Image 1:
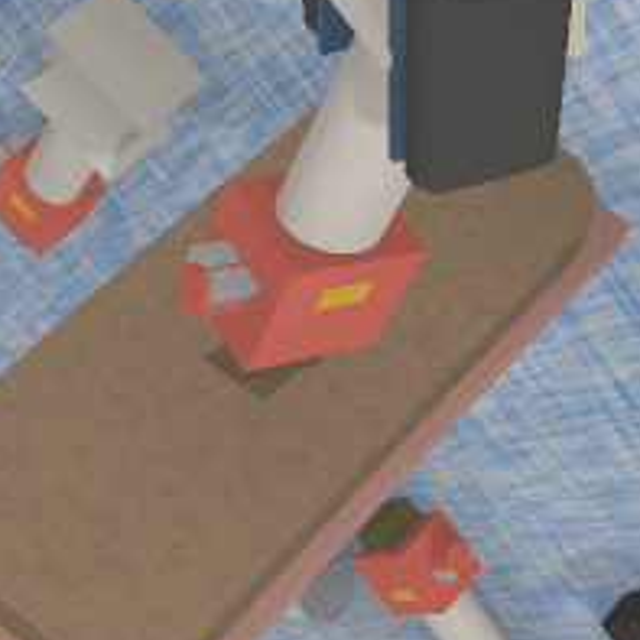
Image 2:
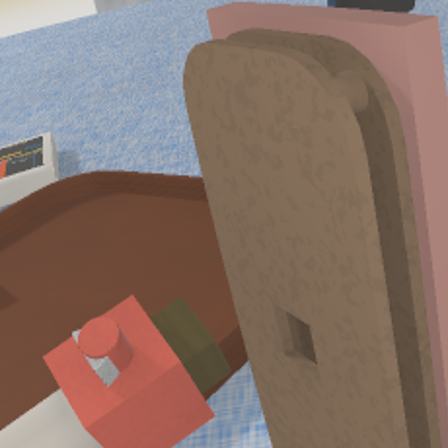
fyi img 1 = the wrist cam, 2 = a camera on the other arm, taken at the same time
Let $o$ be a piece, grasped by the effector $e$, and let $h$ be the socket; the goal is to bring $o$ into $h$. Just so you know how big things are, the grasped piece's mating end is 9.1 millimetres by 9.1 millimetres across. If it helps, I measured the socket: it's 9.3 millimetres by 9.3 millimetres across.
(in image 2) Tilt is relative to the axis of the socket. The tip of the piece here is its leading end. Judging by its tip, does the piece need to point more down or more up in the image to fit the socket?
down
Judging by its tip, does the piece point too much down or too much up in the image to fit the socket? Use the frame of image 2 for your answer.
up
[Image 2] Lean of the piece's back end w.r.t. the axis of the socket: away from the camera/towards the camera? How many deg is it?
14 degrees away
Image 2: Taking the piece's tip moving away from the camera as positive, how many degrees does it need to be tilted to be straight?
14°
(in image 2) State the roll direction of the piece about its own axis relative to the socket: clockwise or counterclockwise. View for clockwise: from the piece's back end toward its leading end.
Clockwise
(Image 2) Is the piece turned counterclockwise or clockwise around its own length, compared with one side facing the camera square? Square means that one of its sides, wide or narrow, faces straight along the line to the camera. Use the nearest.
Counterclockwise
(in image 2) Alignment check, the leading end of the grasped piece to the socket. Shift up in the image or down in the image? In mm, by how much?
7 mm down
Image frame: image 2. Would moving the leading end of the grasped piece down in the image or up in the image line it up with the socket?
Down
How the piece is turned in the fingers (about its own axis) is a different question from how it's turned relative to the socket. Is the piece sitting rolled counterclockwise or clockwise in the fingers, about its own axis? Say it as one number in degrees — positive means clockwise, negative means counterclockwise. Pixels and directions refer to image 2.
-12
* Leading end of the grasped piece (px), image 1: (263, 344)
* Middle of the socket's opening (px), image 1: (259, 355)
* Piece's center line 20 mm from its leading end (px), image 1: (329, 216)
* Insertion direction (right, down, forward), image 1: [-0.17, 0.42, 0.89]
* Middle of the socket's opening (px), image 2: (296, 341)
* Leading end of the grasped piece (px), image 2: (207, 334)
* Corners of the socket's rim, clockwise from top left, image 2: (272, 302), (309, 325), (320, 379), (284, 355)
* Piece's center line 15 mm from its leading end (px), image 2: (118, 396)
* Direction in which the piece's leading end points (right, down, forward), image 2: [0.79, -0.56, 0.27]
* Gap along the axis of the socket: 11 mm
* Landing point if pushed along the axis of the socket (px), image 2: (274, 300)
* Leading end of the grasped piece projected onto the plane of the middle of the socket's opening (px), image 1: (255, 402)
